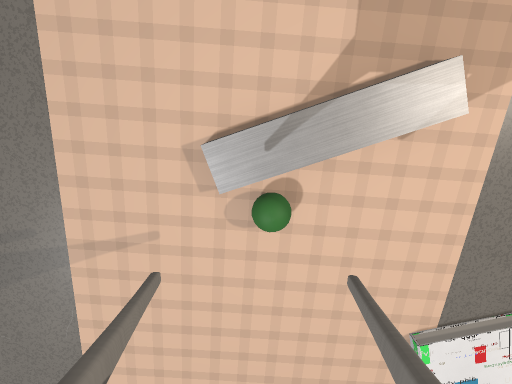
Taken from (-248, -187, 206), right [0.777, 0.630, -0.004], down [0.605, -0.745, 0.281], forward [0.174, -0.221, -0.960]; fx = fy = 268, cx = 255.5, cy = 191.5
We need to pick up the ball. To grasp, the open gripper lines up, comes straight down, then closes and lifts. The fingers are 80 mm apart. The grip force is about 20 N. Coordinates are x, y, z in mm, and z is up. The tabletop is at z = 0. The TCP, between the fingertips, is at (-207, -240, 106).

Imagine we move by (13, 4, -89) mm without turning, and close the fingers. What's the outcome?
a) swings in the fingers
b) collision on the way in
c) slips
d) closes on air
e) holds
e
